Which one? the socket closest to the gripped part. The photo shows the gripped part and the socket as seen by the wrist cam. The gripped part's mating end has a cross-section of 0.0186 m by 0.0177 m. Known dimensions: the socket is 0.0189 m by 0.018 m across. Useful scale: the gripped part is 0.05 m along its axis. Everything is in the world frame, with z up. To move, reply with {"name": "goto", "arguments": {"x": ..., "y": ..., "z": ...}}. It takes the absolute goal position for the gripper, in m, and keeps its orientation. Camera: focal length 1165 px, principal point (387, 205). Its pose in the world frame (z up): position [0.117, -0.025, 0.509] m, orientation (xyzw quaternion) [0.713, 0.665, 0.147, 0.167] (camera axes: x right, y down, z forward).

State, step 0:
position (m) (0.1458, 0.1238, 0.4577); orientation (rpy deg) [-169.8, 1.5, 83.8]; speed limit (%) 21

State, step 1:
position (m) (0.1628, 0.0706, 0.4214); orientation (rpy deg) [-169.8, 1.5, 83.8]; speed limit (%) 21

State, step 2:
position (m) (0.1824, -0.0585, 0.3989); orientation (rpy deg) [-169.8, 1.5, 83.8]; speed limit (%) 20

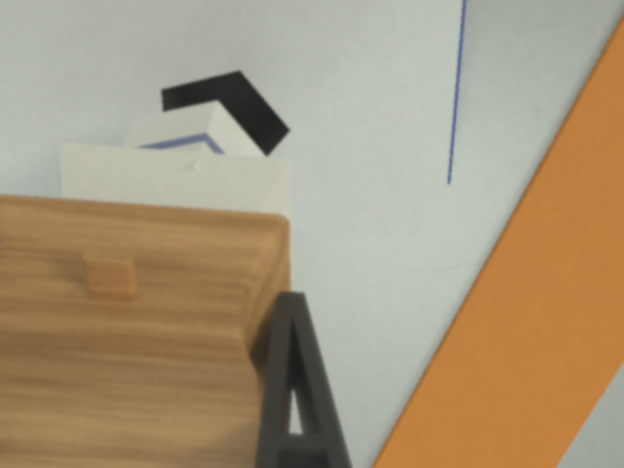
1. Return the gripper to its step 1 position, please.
{"name": "goto", "arguments": {"x": 0.1628, "y": 0.0706, "z": 0.4214}}
